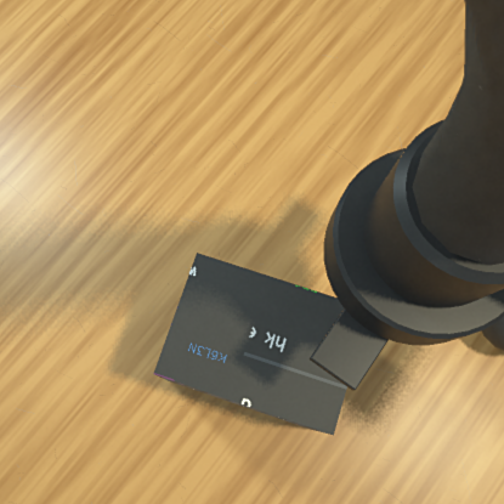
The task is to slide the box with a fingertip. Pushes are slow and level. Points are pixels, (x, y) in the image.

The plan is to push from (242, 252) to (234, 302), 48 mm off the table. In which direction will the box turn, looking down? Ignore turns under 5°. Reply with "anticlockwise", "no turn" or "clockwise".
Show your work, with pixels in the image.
In the image, it goes mostly down.
The center of mass is at (259, 348).
The push's line passes left of the center of mass.
Pushing down, left of the center of mass, turns it counterclockwise.
Answer: anticlockwise
